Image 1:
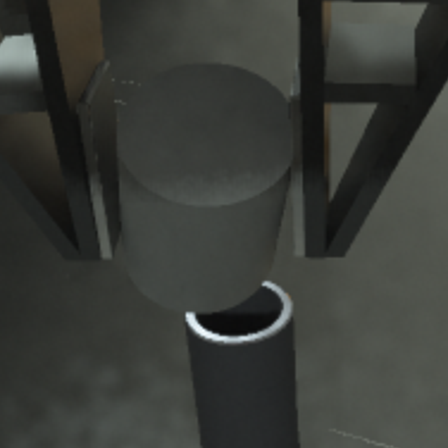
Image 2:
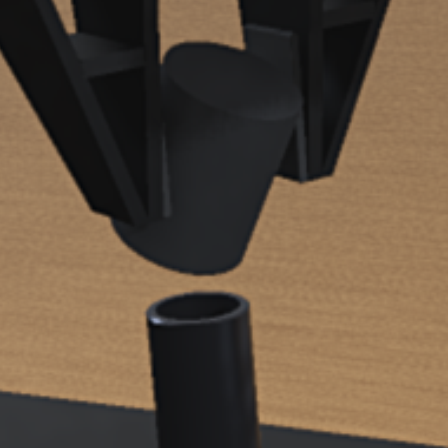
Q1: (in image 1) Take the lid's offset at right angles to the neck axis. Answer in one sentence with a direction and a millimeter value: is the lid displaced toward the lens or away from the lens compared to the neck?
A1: It is displaced 1.5 mm toward the lens.

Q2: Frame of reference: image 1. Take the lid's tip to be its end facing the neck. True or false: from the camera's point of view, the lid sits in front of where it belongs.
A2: True

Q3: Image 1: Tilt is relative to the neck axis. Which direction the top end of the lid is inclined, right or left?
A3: It is inclined to the right.

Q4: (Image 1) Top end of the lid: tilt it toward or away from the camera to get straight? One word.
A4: away

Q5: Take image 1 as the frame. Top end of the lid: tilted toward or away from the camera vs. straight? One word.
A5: toward

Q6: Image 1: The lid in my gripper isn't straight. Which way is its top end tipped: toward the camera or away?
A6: Toward the camera.

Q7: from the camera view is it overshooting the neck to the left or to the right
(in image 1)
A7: to the left
